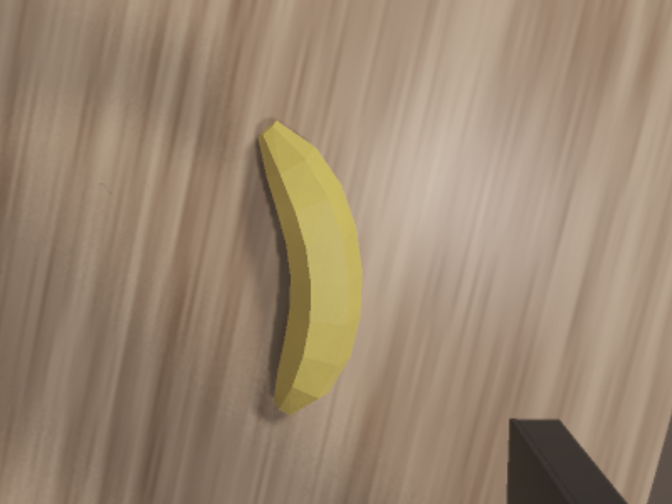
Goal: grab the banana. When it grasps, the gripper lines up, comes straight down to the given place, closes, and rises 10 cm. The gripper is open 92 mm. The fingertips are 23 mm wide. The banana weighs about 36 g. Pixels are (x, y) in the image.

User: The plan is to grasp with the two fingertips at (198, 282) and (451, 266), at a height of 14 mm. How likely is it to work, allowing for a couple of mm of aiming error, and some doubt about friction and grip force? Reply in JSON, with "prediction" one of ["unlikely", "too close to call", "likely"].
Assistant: {"prediction": "too close to call"}
